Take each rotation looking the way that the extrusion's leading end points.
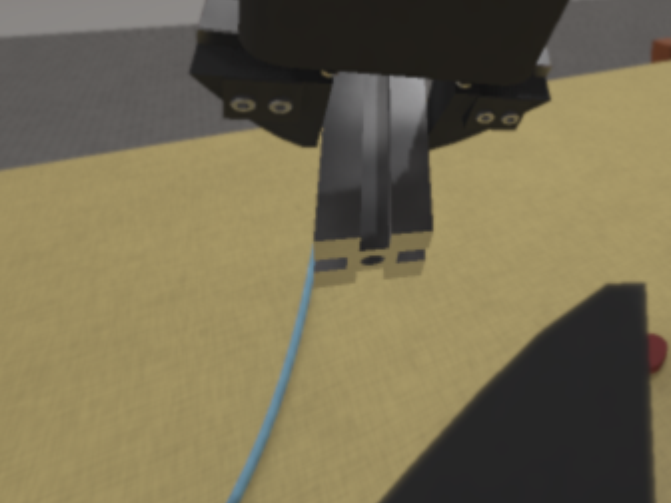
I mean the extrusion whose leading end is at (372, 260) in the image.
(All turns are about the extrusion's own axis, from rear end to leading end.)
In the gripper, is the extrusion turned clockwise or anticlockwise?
Clockwise
